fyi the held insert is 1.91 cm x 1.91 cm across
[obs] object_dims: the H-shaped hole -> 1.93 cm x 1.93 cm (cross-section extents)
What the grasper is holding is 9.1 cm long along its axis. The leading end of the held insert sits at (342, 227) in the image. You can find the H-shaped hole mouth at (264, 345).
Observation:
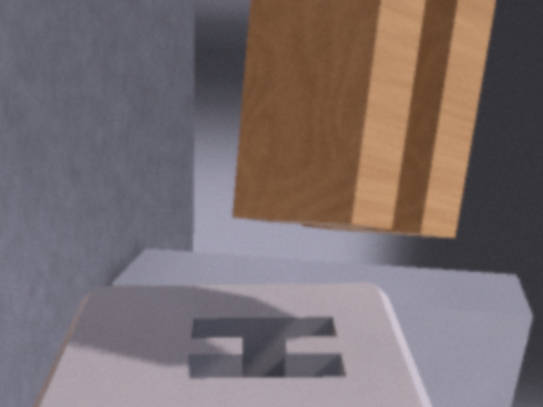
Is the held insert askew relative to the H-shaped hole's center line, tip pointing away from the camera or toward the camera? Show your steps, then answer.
If it were straight, the held insert would be seen about 75° from end-on
It's seen about 92° from end-on
Its tail end leans 92 - 75 = 17° away from the camera, so its tip points toward the camera
=> toward

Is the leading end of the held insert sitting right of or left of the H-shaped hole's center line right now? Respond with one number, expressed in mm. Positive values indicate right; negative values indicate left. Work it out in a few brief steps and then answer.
Tip at (342, 227), H-shaped hole at (264, 345)
Gap along the axis ≈ 14.0 mm
Pushed straight in, it lands at (335, 337)
Its miss has a component of 70.9 px right
Scale that way ≈ 7.71 px/mm
Offset = 70.9 / 7.71 = 9.2 mm
=> 9.2

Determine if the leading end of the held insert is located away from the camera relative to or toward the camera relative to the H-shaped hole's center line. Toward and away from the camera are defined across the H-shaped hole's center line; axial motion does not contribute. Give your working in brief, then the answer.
Tip at (342, 227), H-shaped hole at (264, 345)
Gap along the axis ≈ 14.0 mm
Pushed straight in, it lands at (335, 337)
Its miss has a component of 8.8 px away from the camera
Scale that way ≈ 3.05 px/mm
Offset = 8.8 / 3.05 = 2.9 mm
=> away

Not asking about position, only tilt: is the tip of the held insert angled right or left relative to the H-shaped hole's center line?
left

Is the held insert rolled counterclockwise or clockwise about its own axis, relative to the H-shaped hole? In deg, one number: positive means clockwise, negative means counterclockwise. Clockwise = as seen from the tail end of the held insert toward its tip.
48

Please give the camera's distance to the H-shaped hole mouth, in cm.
10.8 cm

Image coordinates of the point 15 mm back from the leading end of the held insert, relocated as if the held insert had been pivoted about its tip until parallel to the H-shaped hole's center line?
(351, 87)
